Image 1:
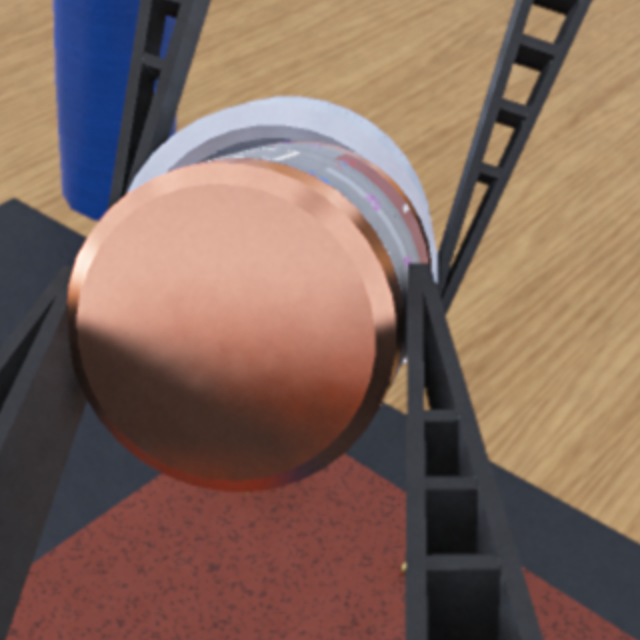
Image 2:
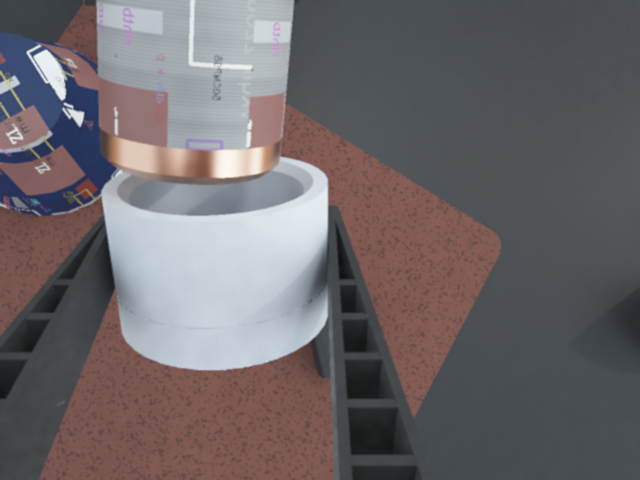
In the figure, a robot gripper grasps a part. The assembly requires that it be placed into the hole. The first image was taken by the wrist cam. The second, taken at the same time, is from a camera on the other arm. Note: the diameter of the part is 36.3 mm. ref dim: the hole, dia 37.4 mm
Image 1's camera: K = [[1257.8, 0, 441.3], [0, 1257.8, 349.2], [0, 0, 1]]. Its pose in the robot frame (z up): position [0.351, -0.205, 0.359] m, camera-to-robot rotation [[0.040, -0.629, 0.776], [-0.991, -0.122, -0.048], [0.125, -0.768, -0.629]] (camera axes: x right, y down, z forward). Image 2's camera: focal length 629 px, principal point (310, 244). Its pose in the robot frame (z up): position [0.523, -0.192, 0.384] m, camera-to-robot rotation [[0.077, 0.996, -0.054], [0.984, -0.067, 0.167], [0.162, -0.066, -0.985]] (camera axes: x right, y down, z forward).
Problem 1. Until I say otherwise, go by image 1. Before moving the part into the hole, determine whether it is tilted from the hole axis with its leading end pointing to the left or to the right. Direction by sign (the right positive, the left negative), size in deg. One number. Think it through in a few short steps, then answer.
Leading end at (307, 268)
30 mm back along its center line: (260, 307)
If it were straight, that would be at (289, 309)
The difference has a component of 29.3 px to the left
At about 8.4 px/mm, that's 29.3 / 8.4 = 3.5 mm
Its back end leans asin(3.5 / 30) = 7° that way, so its leading end points to the right
Answer: +7

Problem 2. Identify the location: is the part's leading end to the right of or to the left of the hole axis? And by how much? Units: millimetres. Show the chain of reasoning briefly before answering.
Leading end at (307, 268), hole at (275, 267)
Gap along the axis ≈ 5.1 mm
Pushed straight in, it lands at (309, 263)
Its miss has a component of 34.2 px to the right
Scale that way ≈ 6.84 px/mm
Offset = 34.2 / 6.84 = 5.0 mm
Answer: 5.0 mm right

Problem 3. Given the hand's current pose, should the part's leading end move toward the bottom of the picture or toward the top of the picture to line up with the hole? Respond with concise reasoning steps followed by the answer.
Leading end at (307, 268), hole at (275, 267)
Gap along the axis ≈ 5.1 mm
Pushed straight in, it lands at (309, 263)
Its miss has a component of 4.4 px toward the top of the picture
Scale that way ≈ 6.75 px/mm
Offset = 4.4 / 6.75 = 0.7 mm
Answer: Down

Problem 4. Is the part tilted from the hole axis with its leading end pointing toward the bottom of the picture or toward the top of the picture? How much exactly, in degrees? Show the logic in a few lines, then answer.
Leading end at (307, 268)
30 mm back along its center line: (260, 307)
If it were straight, that would be at (289, 309)
The difference has a component of 1.9 px toward the top of the picture
At about 8.22 px/mm, that's 1.9 / 8.22 = 0.2 mm
Its back end leans asin(0.2 / 30) = 0° that way
Answer: 0°
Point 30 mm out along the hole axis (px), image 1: (252, 306)
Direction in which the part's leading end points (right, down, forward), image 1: [0.08, -0.22, 0.97]
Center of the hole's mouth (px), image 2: (217, 182)
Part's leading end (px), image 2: (191, 162)
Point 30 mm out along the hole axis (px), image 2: (206, 34)
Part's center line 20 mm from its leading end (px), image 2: (195, 62)
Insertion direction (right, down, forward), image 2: [0.01, 0.92, 0.39]
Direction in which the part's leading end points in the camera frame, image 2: [-0.10, 0.93, 0.36]
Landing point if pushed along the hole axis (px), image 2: (194, 185)
